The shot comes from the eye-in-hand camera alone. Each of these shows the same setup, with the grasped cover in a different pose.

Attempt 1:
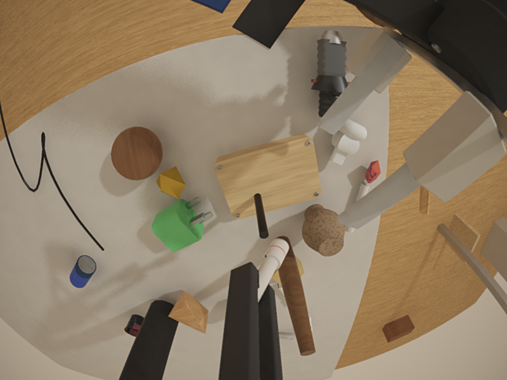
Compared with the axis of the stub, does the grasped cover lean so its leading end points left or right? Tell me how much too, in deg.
right, 26°

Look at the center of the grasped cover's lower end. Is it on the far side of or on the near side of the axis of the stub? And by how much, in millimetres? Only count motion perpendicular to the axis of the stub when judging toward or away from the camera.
near side, 4.1 mm

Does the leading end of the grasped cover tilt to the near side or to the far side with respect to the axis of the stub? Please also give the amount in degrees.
far side, 10°

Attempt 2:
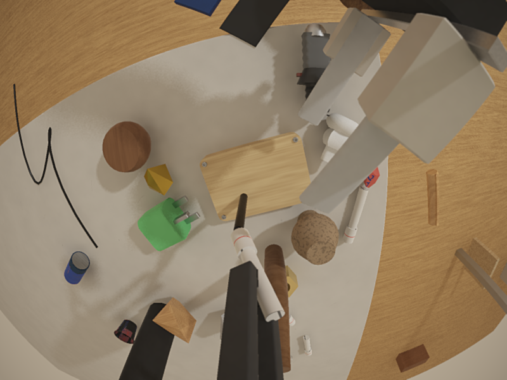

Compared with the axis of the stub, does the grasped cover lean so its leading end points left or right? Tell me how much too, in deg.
left, 21°

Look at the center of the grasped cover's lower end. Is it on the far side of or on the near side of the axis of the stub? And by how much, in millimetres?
near side, 1.1 mm

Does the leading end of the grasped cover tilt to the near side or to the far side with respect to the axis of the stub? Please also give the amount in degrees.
near side, 6°

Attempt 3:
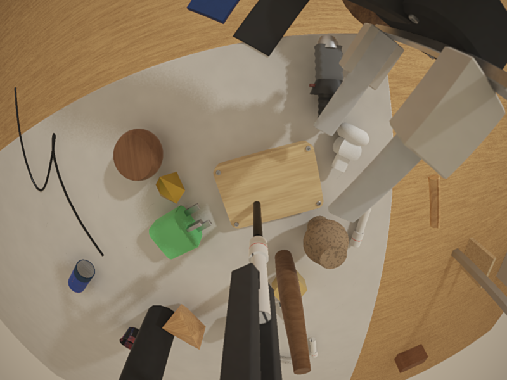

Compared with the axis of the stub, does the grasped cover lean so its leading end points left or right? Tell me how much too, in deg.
0°

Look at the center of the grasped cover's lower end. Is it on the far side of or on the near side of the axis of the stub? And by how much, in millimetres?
0.0 mm

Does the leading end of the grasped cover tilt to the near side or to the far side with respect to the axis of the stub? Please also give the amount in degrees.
0°

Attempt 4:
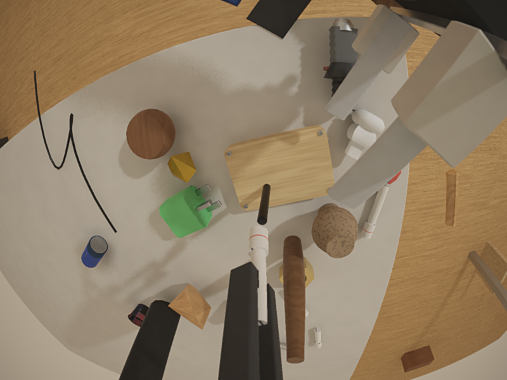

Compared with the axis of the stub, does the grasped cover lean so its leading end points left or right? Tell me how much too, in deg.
left, 6°

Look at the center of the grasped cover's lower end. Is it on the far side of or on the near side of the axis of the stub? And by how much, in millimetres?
far side, 1.0 mm

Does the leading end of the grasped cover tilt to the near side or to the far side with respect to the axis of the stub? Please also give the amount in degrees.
near side, 11°

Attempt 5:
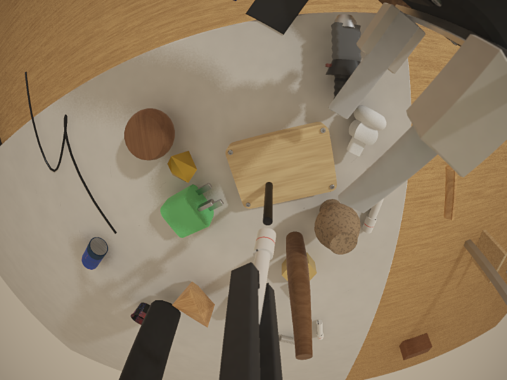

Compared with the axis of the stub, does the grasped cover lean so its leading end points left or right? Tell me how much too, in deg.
right, 5°

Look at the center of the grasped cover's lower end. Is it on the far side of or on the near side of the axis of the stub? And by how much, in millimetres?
far side, 1.6 mm

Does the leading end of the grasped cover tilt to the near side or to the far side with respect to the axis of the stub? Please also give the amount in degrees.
near side, 7°

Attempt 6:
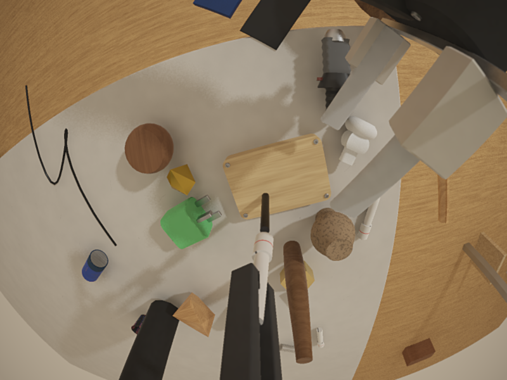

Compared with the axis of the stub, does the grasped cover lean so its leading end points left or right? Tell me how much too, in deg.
right, 4°

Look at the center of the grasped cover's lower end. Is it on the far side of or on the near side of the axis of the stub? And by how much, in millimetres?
near side, 2.4 mm

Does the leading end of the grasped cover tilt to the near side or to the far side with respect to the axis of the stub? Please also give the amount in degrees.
near side, 3°

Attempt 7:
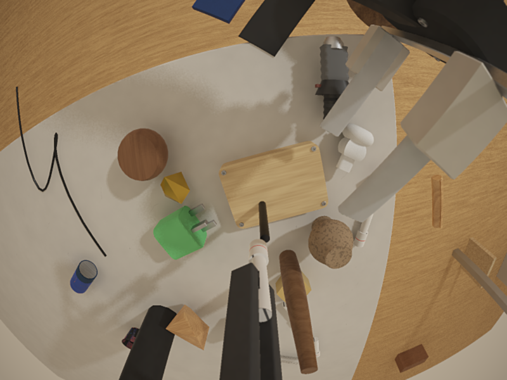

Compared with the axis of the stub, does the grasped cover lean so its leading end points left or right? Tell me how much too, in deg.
left, 1°

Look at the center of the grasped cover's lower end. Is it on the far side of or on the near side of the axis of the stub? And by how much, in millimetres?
far side, 2.7 mm

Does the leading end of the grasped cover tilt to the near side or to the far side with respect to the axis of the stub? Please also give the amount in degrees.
far side, 4°

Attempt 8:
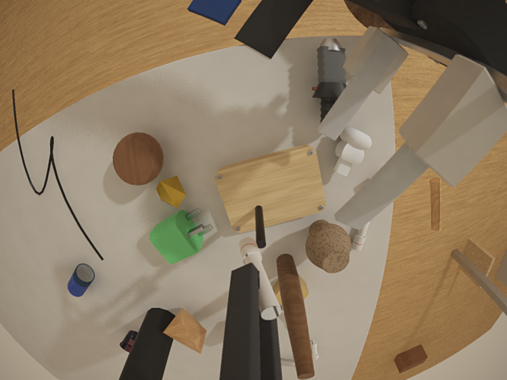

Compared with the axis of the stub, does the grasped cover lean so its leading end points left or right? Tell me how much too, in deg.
left, 11°

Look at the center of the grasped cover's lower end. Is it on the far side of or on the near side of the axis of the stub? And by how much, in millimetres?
near side, 1.5 mm

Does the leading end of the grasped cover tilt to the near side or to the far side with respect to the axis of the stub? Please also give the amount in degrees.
far side, 2°
